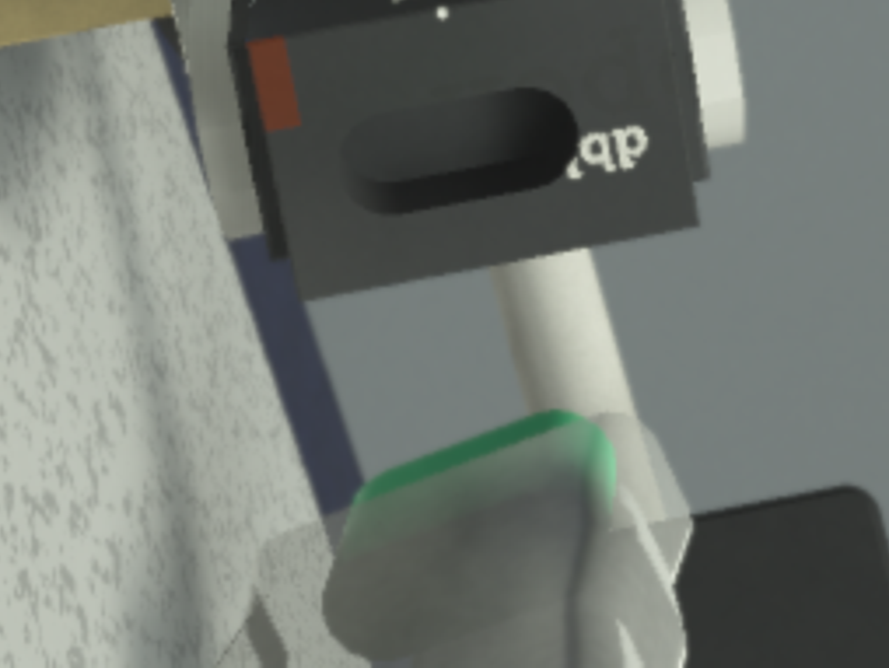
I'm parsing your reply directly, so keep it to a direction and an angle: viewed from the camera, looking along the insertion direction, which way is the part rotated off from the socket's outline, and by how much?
counterclockwise 15°
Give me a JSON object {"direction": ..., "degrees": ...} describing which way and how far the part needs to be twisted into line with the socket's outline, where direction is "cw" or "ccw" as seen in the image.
{"direction": "cw", "degrees": 15}
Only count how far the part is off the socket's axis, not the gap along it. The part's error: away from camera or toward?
Away from the camera.
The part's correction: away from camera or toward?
Toward the camera.
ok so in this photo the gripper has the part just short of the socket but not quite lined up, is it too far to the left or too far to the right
too far to the left
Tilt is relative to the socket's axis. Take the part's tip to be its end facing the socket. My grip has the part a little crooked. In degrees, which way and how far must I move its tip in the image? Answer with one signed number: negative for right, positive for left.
10°
